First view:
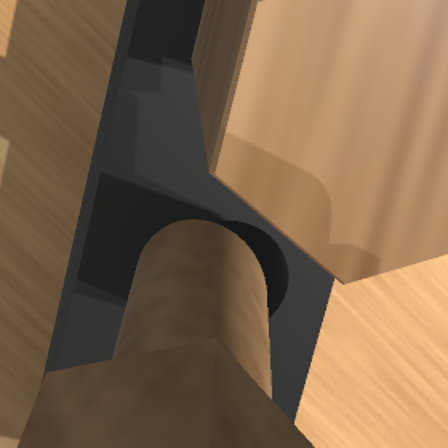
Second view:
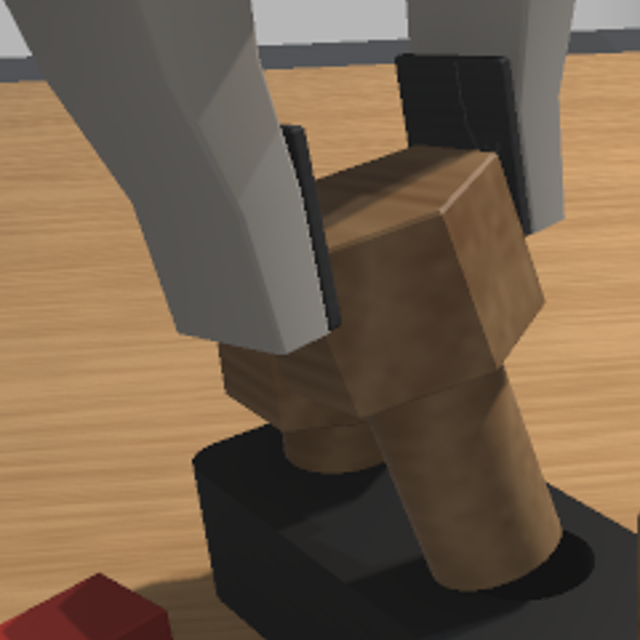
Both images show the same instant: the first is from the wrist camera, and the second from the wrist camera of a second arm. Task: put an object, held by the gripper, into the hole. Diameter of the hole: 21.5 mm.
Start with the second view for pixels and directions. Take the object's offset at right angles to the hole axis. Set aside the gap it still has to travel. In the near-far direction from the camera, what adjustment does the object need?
Move it farther from the camera.

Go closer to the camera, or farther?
Farther.

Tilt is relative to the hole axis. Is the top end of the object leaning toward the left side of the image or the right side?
Left side

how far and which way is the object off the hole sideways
4.8 mm left
